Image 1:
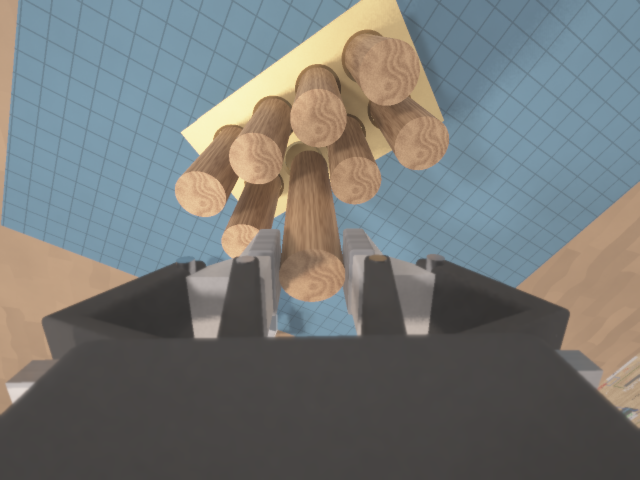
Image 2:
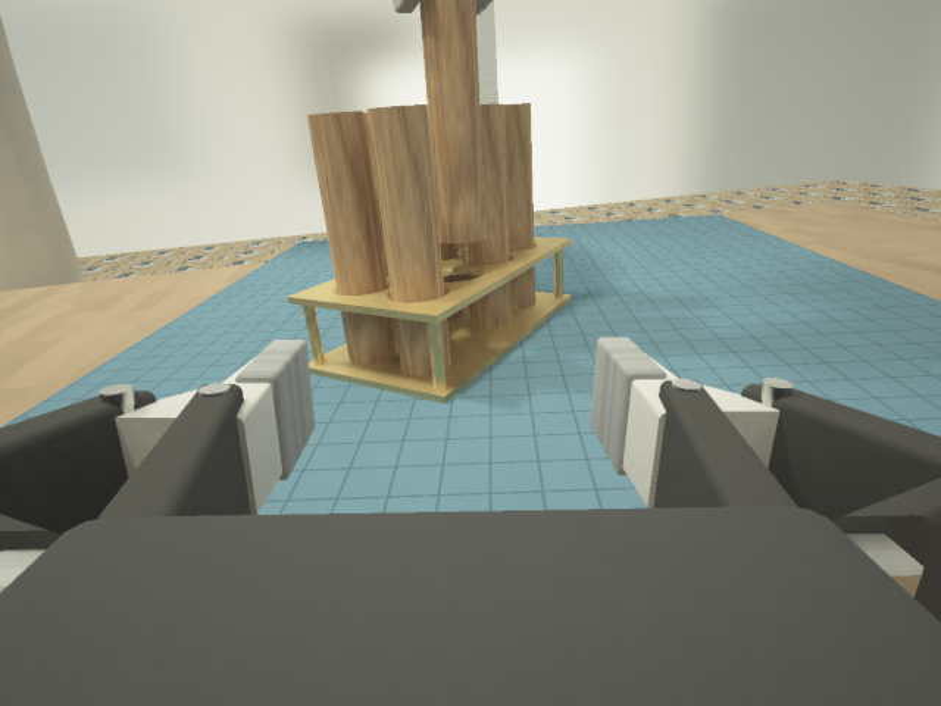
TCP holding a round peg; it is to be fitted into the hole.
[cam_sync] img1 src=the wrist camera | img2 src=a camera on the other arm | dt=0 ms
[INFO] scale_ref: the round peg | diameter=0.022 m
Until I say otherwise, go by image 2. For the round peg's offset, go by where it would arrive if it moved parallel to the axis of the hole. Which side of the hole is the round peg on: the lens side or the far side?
the far side
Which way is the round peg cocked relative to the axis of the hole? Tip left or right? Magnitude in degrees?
Left, 1.0°
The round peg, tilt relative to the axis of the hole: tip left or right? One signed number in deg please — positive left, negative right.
1.0
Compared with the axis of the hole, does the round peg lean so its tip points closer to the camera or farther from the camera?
Closer
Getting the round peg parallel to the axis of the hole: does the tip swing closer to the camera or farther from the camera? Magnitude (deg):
Farther, 1.7°
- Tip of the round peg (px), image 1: (309, 168)
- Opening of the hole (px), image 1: (302, 161)
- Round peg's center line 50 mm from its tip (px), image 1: (310, 205)
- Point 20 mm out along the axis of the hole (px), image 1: (301, 173)
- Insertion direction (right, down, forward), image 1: [-0.01, -0.54, 0.84]
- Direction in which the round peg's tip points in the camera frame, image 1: [-0.04, -0.52, 0.85]
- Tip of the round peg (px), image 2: (461, 239)
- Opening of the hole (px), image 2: (456, 274)
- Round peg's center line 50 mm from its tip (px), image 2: (454, 119)
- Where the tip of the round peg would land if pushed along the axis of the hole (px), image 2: (464, 272)
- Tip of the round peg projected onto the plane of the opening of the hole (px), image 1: (309, 159)
